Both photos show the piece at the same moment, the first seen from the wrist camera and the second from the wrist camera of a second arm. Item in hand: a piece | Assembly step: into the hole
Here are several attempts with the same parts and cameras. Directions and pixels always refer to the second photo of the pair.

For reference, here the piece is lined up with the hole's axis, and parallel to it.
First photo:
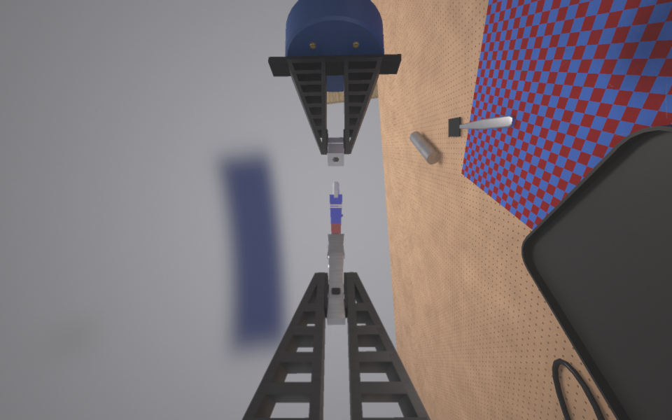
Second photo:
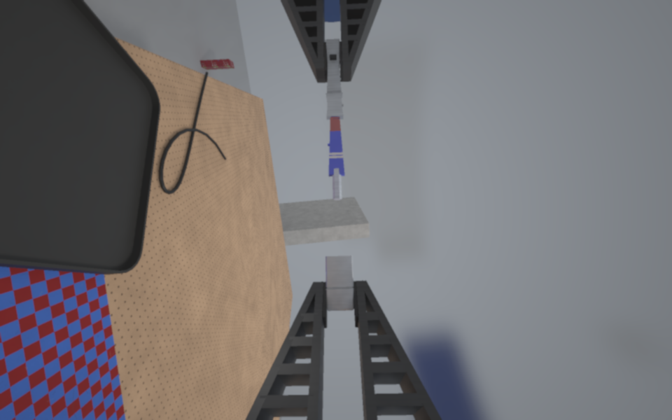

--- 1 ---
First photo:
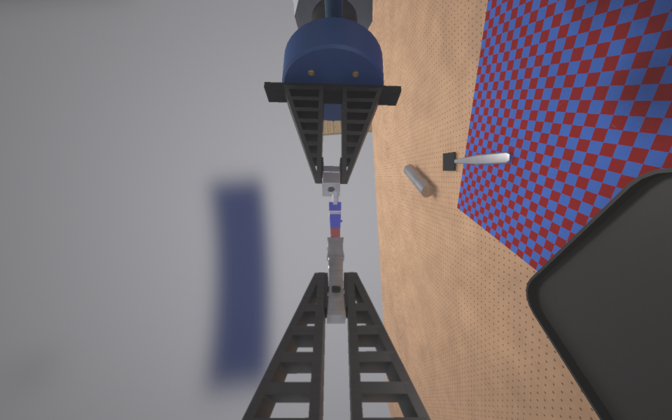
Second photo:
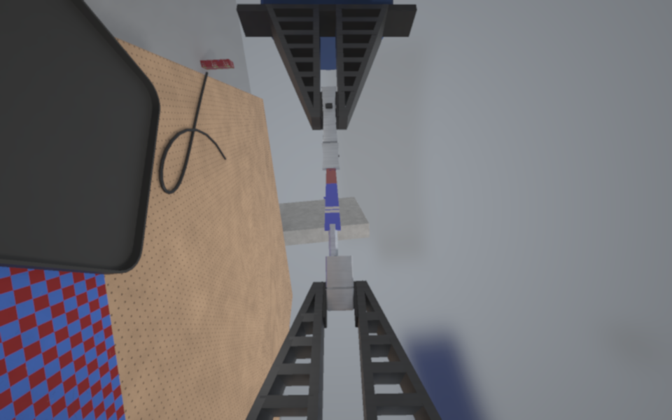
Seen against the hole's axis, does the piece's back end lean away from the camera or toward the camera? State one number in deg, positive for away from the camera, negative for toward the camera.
0
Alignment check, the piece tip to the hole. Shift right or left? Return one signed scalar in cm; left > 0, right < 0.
-0.3
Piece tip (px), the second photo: (333, 256)

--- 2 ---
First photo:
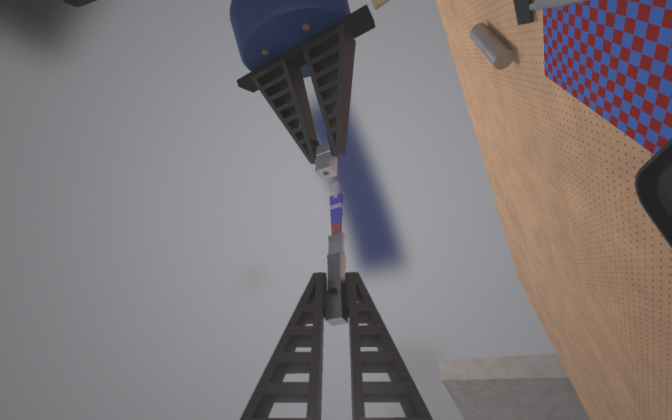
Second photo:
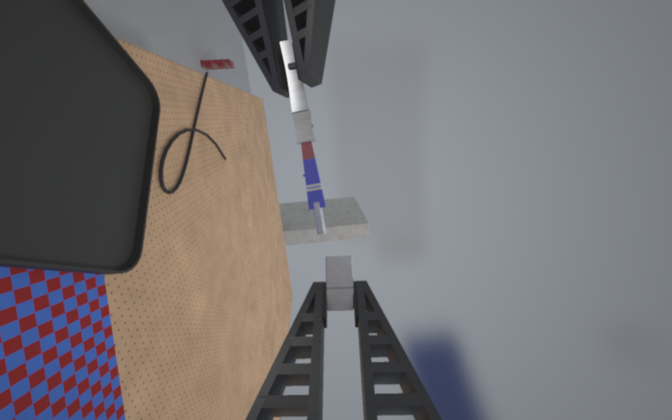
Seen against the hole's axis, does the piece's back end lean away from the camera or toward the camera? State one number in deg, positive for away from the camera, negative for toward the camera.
-14
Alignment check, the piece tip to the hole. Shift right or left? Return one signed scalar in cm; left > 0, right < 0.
-0.8
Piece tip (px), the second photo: (321, 233)

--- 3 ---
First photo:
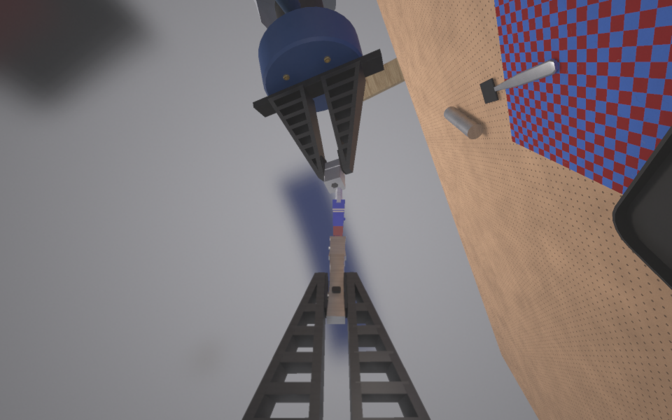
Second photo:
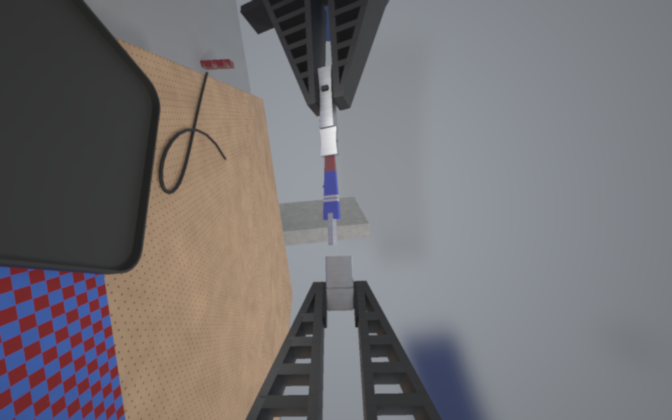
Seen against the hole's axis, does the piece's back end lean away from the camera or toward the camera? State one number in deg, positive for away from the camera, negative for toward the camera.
-5
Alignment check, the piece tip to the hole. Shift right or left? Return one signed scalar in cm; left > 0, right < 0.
-0.3
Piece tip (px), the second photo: (332, 245)

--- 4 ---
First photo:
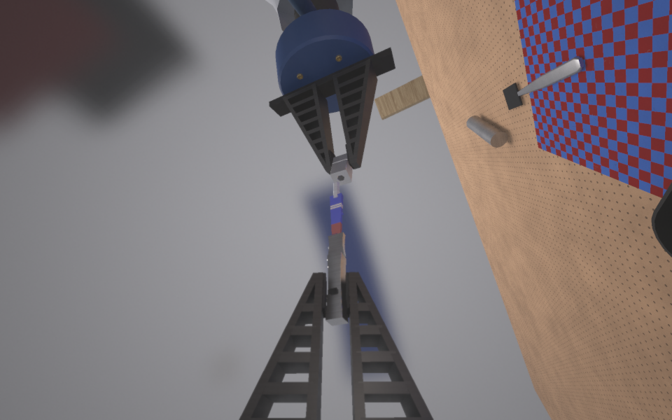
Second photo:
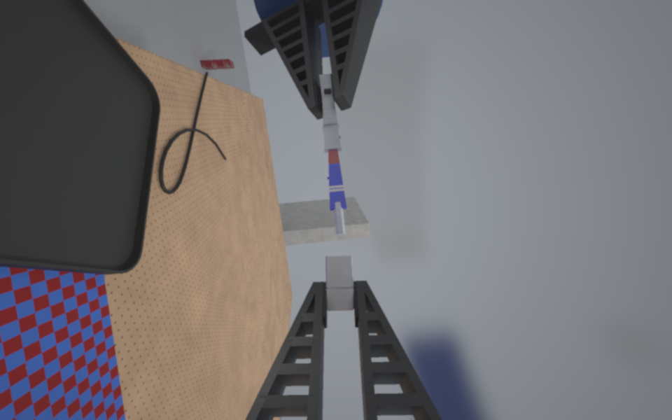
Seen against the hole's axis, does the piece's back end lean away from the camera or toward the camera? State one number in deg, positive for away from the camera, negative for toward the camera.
5
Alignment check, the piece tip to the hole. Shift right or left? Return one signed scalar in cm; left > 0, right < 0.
0.1
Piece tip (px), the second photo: (340, 234)
